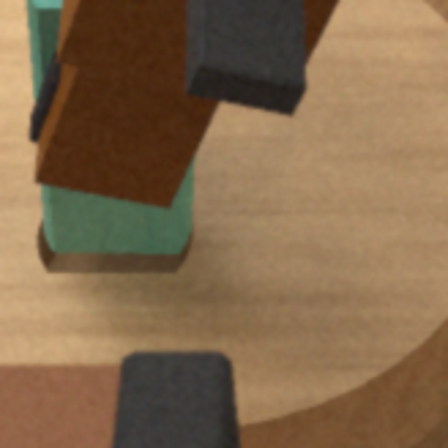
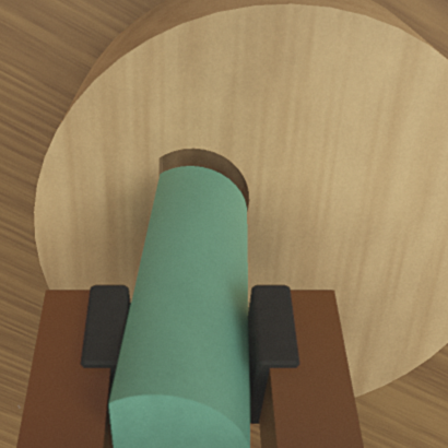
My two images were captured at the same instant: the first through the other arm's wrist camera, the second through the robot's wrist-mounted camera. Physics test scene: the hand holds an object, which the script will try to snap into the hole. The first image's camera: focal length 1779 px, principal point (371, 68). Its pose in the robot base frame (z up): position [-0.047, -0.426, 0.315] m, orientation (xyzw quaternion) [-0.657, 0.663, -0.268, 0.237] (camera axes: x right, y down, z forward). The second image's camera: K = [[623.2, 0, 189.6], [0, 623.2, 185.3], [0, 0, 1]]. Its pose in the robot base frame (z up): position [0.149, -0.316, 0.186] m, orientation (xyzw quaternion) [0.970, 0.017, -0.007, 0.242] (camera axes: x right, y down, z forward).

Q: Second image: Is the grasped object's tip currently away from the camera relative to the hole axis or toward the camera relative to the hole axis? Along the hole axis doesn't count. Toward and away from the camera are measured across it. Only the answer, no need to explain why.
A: away

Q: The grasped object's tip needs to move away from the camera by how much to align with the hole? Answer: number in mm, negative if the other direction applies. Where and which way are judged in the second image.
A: -0.9

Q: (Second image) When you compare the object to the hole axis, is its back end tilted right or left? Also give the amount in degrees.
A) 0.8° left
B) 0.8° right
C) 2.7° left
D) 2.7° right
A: C

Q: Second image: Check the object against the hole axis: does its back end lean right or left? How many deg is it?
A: 2.7° left

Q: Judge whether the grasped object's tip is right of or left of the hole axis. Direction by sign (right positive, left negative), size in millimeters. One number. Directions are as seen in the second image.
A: 0.0

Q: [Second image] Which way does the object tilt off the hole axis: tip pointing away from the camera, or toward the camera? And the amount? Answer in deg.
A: 3.5° toward

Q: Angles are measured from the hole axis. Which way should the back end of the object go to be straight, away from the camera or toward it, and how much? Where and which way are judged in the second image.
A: Toward the camera, 3.5 degrees.

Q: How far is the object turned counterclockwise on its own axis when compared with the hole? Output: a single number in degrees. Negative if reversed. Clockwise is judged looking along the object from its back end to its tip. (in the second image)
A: +1.0

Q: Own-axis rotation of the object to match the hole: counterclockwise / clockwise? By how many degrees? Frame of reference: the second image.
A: 1.0° clockwise
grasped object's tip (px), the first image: (118, 217)
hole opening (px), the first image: (115, 235)
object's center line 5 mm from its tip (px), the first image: (117, 201)
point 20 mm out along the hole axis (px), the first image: (107, 167)
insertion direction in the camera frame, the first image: [-0.04, 0.67, 0.74]
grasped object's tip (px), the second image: (192, 213)
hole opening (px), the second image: (192, 199)
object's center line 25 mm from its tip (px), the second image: (184, 279)
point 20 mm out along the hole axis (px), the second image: (191, 243)
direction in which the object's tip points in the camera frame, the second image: [0.07, -0.52, 0.85]
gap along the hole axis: 5.4 mm
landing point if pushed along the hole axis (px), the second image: (192, 202)
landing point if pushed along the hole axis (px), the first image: (120, 235)

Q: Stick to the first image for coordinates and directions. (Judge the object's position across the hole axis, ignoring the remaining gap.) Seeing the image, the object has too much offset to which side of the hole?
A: The right
